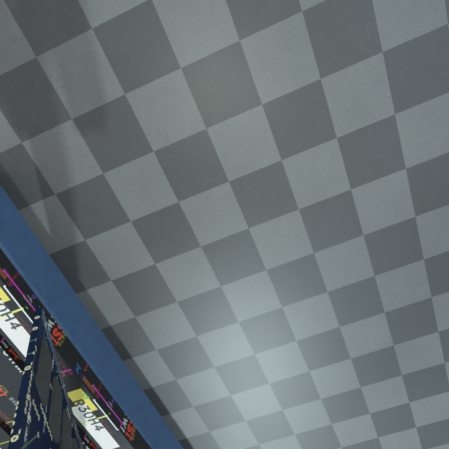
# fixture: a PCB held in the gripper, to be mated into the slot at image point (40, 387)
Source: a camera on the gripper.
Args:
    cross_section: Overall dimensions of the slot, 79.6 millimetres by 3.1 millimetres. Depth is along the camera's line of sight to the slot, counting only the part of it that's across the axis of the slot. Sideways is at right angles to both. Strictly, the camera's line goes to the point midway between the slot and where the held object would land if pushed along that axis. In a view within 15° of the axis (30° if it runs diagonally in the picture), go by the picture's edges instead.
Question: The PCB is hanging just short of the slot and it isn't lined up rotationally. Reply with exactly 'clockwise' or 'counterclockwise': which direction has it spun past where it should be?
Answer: clockwise
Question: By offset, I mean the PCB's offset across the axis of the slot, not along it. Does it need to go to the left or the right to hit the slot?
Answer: left
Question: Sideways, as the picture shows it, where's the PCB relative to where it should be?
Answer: Too far right
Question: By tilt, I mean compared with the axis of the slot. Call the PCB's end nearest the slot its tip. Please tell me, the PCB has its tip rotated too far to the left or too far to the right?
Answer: Too far to the left.
